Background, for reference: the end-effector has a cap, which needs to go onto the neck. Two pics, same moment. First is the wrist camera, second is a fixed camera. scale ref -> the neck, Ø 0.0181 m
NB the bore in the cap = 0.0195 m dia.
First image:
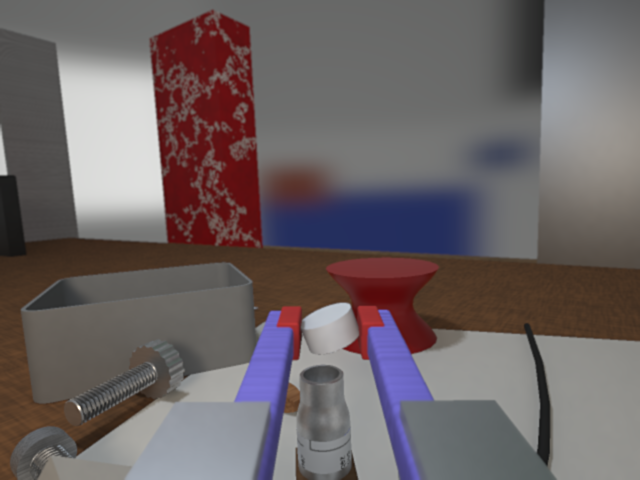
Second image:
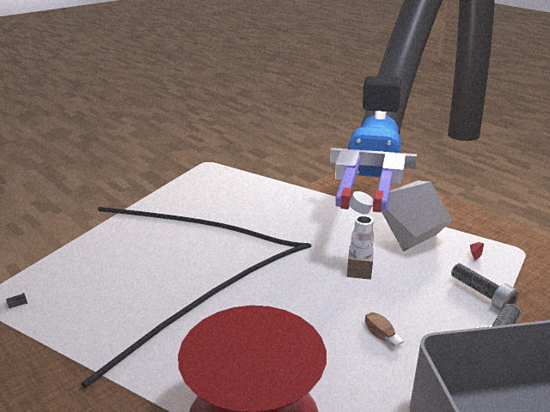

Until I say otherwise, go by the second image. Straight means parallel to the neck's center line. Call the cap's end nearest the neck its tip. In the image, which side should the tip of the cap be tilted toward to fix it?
Right

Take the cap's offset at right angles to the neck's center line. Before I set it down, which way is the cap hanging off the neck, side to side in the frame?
Left

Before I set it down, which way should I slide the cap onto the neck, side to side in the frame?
Right

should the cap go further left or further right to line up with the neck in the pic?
further right
